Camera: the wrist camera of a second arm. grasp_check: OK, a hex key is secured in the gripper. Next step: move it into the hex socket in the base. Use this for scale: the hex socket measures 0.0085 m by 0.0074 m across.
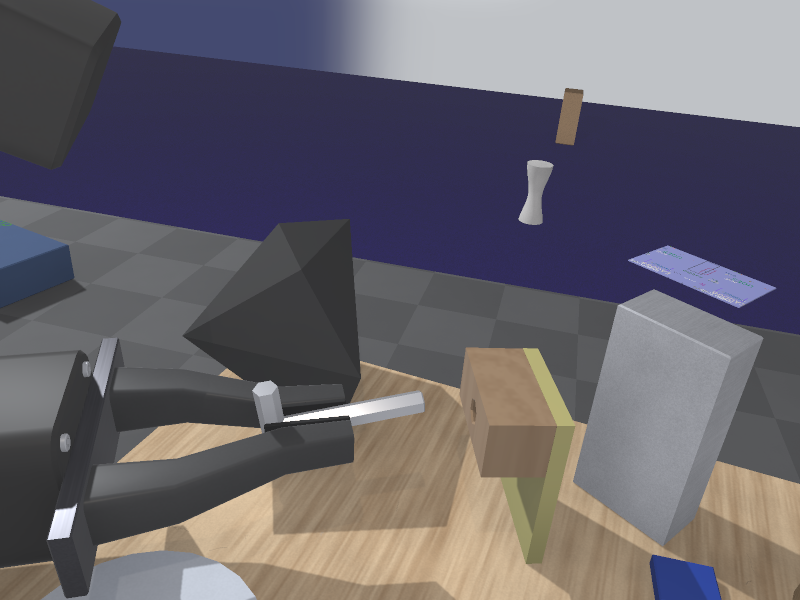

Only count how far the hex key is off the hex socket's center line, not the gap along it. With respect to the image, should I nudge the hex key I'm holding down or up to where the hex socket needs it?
down
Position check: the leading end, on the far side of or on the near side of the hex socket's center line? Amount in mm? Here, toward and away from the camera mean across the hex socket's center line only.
2 mm to the near side
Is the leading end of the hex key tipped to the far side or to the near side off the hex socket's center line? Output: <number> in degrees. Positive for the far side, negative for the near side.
2
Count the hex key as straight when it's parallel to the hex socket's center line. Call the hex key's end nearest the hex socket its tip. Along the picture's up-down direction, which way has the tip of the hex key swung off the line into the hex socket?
Upward
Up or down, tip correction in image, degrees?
Down 11°
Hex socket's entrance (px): (473, 411)
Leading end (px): (422, 400)
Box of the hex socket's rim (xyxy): [470, 400, 475, 422]
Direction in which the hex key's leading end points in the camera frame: [0.97, -0.17, 0.15]
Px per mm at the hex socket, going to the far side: 0.6
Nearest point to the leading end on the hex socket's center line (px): (421, 411)
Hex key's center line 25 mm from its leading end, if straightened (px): (350, 399)
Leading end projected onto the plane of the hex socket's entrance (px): (474, 401)
